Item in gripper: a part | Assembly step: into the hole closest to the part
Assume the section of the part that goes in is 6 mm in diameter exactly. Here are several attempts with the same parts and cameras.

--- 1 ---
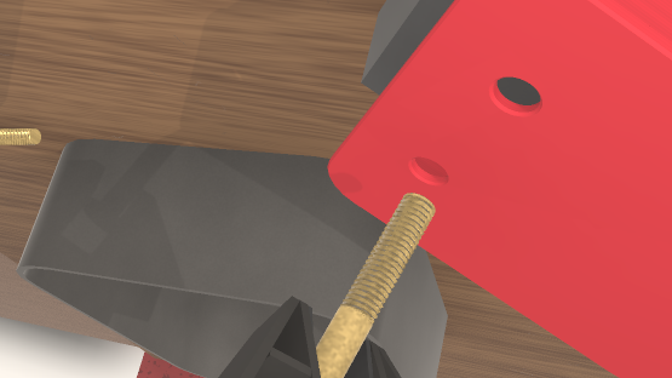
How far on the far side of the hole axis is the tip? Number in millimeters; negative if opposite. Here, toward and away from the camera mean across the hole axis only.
-2.7

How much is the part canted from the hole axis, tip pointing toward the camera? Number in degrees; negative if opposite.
0

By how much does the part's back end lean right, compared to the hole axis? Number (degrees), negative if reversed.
-1

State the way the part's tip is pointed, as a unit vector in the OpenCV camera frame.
[0.49, -0.80, 0.34]

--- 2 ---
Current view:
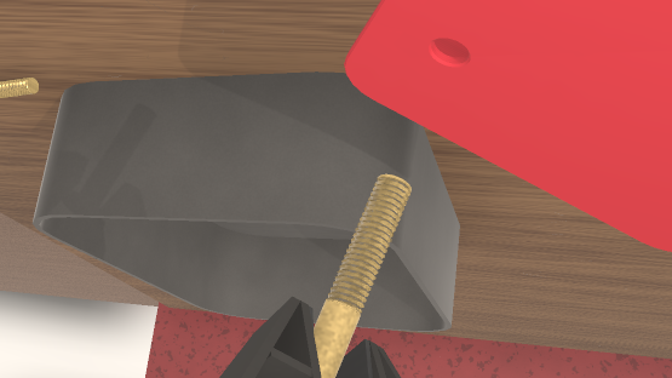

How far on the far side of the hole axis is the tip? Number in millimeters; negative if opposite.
0.0

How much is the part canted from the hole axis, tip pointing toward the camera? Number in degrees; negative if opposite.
0

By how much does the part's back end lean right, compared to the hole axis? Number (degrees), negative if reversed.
0

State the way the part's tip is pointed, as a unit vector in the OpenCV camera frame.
[0.39, -0.88, 0.28]

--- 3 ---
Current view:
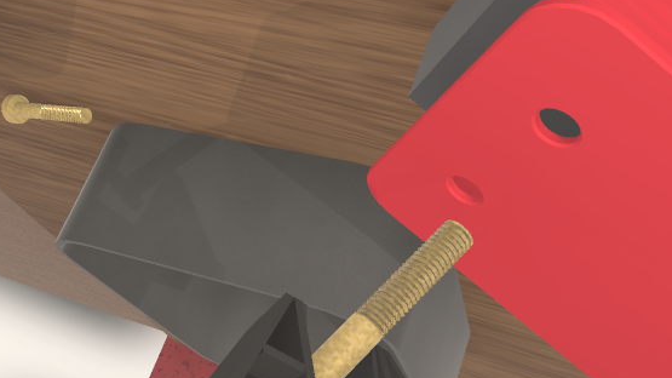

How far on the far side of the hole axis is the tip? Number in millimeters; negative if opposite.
-5.8

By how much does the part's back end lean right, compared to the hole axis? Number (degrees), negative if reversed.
-9

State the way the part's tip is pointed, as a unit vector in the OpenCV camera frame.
[0.70, -0.65, 0.30]

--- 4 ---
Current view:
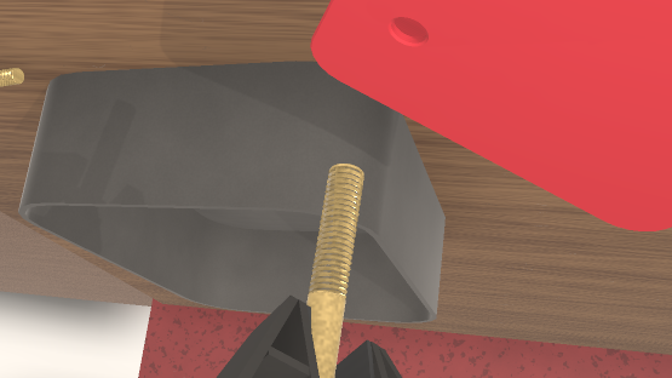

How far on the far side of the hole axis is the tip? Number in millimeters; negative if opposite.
0.0

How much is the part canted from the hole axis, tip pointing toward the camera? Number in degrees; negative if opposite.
-7

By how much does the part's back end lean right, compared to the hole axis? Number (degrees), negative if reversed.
13

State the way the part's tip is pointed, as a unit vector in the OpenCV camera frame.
[0.16, -0.90, 0.39]

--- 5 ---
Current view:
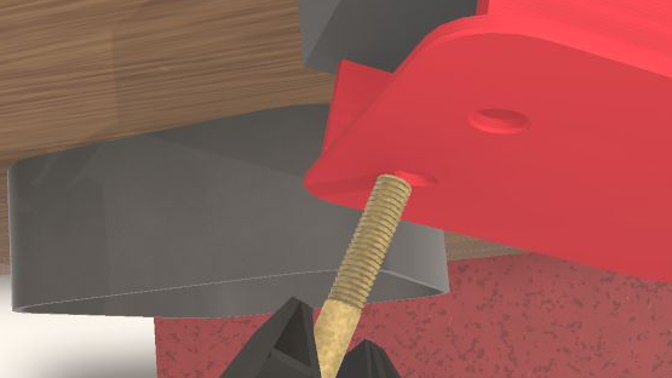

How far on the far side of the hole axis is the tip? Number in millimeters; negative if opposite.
1.5

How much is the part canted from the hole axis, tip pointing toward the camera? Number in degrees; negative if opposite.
-8

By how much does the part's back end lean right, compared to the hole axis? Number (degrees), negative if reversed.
-12

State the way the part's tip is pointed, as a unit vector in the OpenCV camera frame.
[0.39, -0.88, 0.28]
